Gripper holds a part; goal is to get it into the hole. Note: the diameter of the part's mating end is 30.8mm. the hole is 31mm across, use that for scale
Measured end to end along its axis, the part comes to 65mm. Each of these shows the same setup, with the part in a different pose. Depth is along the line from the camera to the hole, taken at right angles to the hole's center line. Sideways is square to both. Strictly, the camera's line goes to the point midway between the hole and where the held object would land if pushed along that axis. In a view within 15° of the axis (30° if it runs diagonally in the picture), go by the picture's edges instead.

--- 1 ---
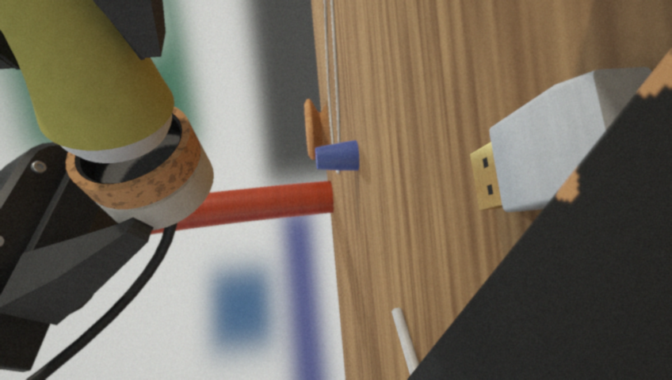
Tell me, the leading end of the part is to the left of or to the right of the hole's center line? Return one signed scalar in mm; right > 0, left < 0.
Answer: 0.1
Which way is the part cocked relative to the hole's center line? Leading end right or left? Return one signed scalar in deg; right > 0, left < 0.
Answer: -9
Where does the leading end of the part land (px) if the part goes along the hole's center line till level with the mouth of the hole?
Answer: (129, 142)
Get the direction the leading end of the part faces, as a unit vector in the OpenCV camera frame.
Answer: [-0.12, 0.61, 0.78]

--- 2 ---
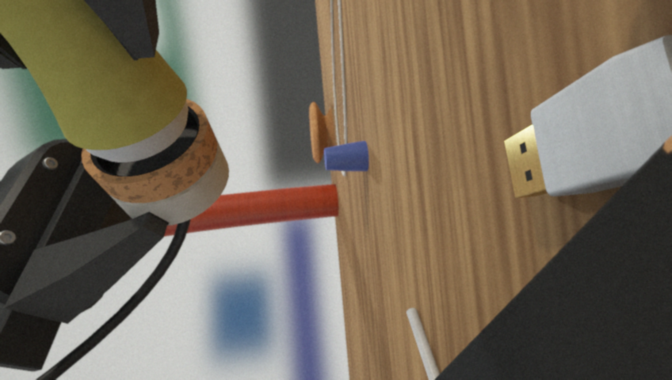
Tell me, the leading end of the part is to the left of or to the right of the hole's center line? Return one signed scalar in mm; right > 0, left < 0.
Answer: 0.0
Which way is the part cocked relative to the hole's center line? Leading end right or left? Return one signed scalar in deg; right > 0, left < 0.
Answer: 0
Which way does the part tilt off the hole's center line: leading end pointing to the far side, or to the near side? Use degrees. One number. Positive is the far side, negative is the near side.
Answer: 0
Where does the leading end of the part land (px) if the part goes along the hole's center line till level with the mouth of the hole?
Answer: (146, 135)
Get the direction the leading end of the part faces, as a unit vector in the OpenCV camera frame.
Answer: [0.07, 0.60, 0.80]

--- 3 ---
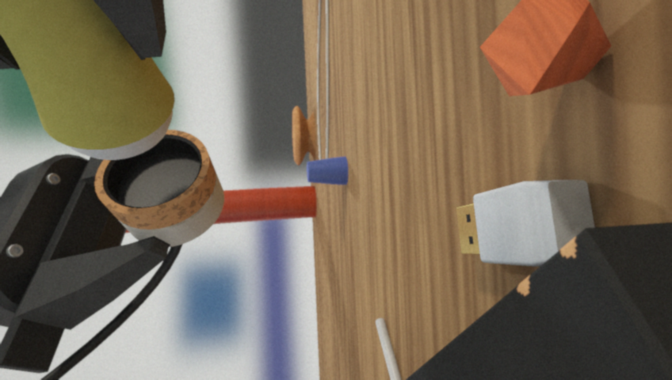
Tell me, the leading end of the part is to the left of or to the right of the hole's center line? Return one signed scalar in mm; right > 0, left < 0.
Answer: -1.1
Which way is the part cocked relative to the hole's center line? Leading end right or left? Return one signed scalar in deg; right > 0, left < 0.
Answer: -4
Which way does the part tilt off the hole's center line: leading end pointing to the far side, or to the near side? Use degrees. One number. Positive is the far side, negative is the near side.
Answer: 5
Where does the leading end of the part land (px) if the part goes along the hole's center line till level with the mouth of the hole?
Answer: (148, 166)
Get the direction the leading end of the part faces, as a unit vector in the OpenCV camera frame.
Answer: [-0.12, 0.55, 0.82]

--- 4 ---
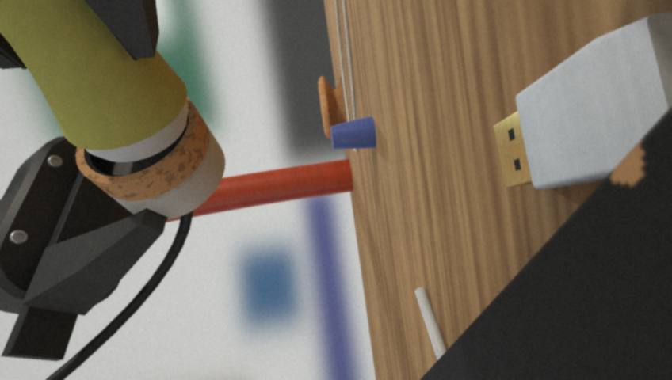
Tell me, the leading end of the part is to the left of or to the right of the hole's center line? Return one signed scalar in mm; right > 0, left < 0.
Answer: 1.7
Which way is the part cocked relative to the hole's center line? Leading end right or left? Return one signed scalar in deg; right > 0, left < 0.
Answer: -6
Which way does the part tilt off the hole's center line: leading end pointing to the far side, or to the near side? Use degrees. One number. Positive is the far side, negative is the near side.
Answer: 0
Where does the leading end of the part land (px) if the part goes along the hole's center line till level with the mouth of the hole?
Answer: (144, 131)
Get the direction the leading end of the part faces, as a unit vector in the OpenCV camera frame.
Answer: [0.07, 0.60, 0.80]

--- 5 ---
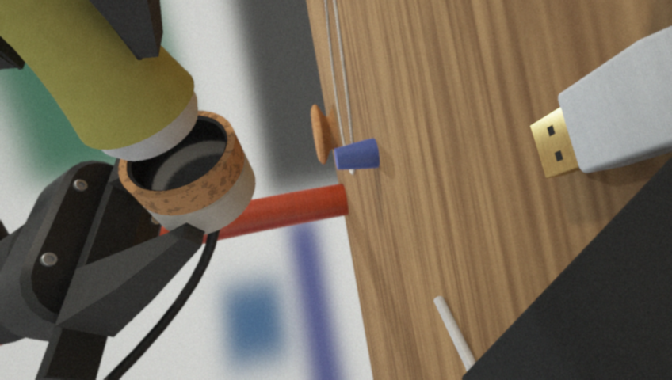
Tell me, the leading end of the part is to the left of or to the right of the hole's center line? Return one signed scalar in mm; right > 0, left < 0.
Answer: -1.4
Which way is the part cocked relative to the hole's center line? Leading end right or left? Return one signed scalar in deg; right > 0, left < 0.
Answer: 4
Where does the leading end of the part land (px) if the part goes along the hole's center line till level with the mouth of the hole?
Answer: (171, 149)
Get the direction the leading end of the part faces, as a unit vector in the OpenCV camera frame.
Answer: [0.20, 0.58, 0.79]

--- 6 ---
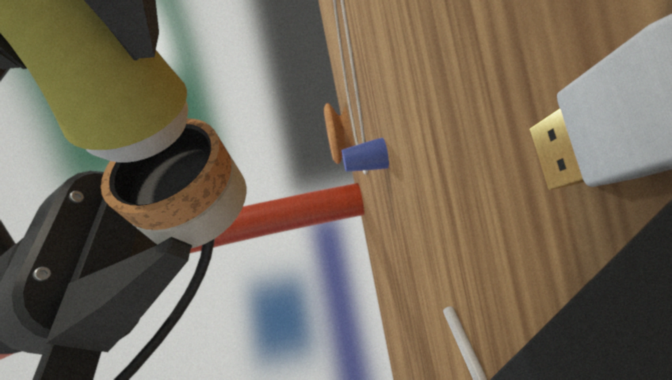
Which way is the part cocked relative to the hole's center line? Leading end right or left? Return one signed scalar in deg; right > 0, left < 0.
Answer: -5
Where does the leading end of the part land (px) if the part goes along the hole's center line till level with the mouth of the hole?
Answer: (157, 147)
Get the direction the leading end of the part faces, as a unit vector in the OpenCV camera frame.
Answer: [0.07, 0.60, 0.80]

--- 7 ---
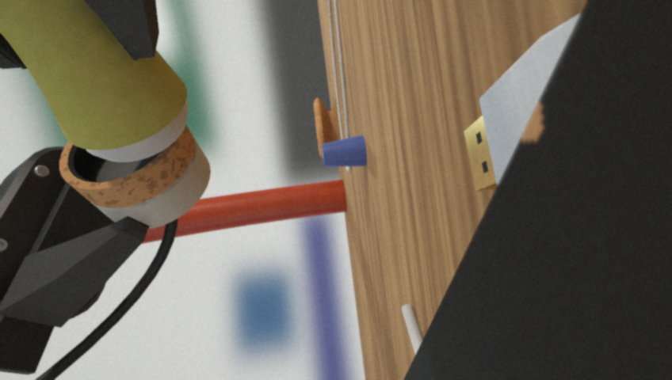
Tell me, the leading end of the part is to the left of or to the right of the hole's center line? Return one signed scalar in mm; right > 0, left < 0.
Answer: 6.6
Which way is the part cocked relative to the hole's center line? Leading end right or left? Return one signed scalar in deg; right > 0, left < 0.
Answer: -3
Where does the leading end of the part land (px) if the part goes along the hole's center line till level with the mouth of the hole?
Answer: (146, 135)
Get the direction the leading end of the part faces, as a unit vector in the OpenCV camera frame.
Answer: [0.07, 0.60, 0.80]

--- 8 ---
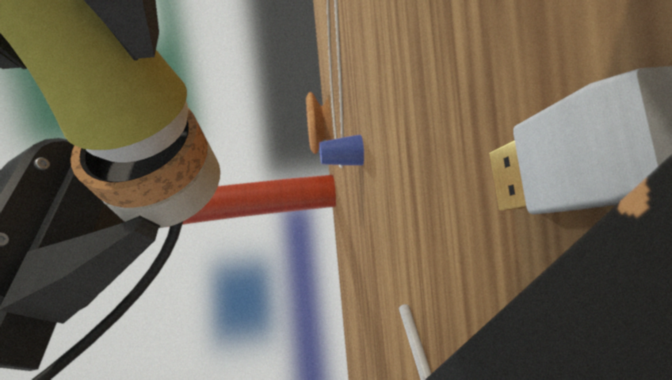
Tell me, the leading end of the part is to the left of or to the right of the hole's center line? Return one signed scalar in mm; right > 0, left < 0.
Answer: 3.3
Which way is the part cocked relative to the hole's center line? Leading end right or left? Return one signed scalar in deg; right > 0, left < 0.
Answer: -1
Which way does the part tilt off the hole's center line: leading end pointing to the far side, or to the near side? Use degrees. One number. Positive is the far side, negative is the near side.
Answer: -2
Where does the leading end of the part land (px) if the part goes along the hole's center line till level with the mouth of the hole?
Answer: (146, 135)
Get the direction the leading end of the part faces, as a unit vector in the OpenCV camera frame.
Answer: [0.07, 0.60, 0.80]
